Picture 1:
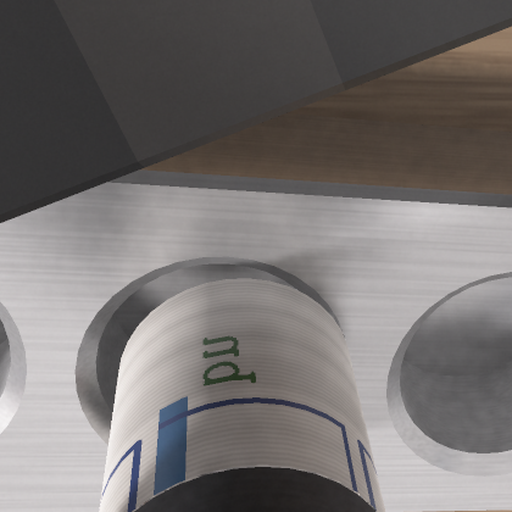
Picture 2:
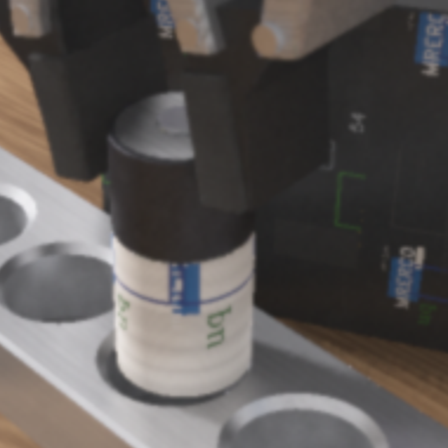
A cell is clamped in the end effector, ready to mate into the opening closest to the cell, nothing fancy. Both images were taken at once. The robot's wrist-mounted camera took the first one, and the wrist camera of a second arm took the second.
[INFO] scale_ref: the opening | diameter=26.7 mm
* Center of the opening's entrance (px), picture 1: [215, 373]
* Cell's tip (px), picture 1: [237, 375]
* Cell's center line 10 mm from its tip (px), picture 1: [239, 432]
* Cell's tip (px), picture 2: [183, 356]
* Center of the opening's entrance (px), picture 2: [173, 357]
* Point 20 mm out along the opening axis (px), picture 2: [172, 272]
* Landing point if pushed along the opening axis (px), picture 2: [183, 361]
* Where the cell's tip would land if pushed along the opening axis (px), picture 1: [236, 368]
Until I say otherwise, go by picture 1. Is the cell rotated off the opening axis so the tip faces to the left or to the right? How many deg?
0°
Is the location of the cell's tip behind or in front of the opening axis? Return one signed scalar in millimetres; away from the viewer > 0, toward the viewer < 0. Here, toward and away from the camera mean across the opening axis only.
-0.5
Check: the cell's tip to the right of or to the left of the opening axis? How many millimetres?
2.4 mm right
